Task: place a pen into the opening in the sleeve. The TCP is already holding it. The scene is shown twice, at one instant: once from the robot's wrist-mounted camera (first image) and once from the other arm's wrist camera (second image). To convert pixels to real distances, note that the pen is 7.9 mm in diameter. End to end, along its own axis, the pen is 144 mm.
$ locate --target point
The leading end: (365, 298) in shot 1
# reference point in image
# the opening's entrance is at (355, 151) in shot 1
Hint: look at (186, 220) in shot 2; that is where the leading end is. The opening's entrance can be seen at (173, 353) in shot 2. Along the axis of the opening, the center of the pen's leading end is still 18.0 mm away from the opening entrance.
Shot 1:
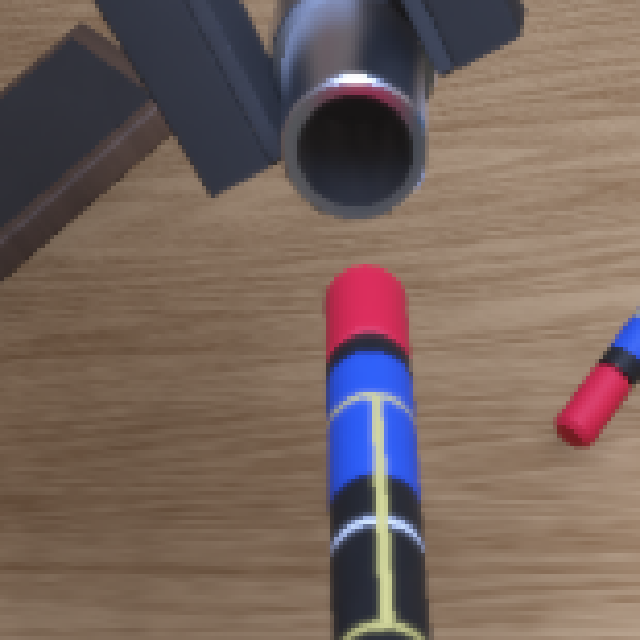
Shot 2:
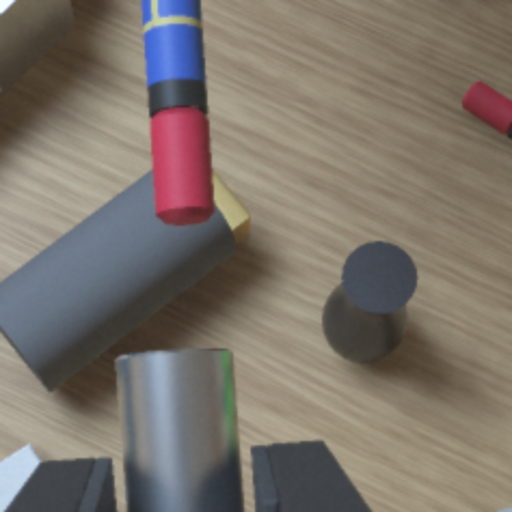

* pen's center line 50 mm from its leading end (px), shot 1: (379, 587)
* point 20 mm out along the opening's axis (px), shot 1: (357, 235)
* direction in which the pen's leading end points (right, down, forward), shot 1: [-0.05, -0.67, 0.74]
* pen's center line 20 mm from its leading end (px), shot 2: (175, 72)
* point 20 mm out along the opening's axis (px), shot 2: (162, 198)
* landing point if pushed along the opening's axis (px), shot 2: (196, 355)
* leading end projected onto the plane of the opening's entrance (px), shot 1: (363, 220)

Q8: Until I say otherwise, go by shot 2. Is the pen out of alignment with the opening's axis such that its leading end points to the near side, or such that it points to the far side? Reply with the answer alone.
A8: near side

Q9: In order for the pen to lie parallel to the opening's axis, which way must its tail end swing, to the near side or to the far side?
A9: near side

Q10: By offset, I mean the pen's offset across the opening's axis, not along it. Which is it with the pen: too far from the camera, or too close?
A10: Too far from the camera, 6.7 mm.

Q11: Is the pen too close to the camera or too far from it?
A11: Too far

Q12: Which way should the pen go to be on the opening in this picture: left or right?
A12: left

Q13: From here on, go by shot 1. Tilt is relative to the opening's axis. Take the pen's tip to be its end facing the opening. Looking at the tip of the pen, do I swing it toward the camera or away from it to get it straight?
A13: Away

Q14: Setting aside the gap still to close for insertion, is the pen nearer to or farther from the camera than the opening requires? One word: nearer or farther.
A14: farther

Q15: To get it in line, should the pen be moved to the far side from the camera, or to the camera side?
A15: To the camera side, 7.2 mm.
